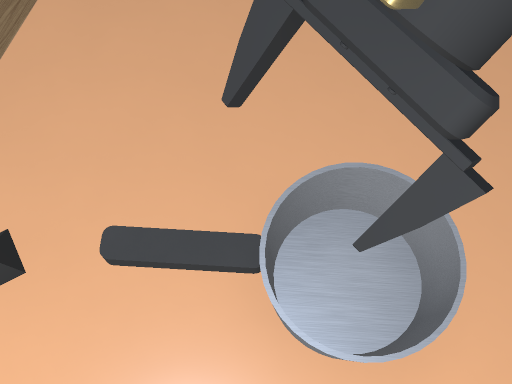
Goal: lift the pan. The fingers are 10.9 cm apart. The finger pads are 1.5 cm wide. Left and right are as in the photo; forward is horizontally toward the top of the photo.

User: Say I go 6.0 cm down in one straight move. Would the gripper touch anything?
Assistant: No
